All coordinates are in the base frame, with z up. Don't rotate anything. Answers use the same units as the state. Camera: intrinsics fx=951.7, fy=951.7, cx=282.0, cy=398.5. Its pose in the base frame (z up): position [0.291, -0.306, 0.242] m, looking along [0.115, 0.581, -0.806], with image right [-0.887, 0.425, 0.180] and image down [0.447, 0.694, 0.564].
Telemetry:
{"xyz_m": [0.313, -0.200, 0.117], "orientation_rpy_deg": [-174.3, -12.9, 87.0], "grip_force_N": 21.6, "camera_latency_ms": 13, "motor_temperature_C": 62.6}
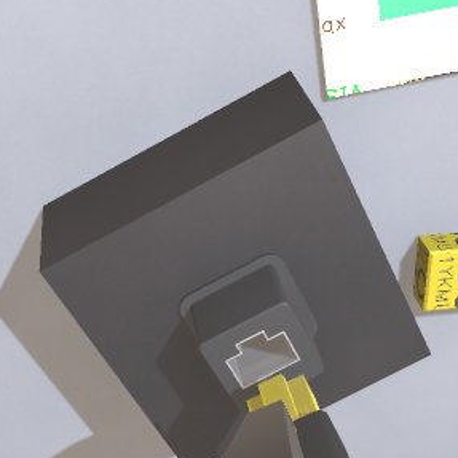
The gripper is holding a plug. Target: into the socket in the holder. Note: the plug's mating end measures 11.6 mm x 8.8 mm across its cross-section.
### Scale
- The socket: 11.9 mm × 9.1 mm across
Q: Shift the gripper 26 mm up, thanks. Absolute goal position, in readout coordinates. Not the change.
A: [0.313, -0.200, 0.143]
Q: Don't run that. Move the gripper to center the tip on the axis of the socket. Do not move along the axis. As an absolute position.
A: [0.313, -0.205, 0.117]
